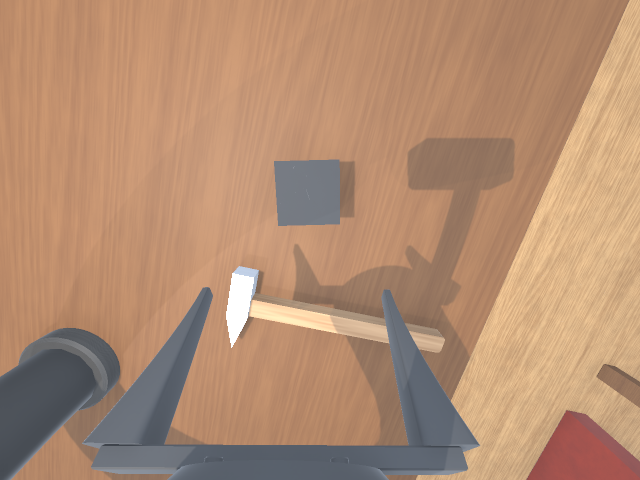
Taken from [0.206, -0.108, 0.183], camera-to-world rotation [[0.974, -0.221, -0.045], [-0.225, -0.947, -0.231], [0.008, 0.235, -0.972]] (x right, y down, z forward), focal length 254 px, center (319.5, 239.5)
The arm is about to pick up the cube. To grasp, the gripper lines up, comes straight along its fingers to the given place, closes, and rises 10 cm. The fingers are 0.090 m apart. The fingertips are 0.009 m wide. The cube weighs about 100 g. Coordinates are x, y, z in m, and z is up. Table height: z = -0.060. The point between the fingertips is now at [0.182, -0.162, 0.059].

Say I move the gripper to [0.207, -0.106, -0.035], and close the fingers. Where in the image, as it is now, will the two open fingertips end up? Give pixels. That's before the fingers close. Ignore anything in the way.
[263, 175] and [372, 177]

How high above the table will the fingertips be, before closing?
0.025 m

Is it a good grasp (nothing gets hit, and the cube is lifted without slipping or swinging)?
Yes.

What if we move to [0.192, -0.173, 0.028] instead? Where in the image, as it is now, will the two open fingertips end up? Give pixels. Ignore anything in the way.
[251, 283] and [388, 284]

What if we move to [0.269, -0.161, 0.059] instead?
[374, 253] and [549, 255]

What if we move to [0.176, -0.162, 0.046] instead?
[209, 283] and [365, 285]

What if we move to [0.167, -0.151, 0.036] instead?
[196, 264] and [345, 266]
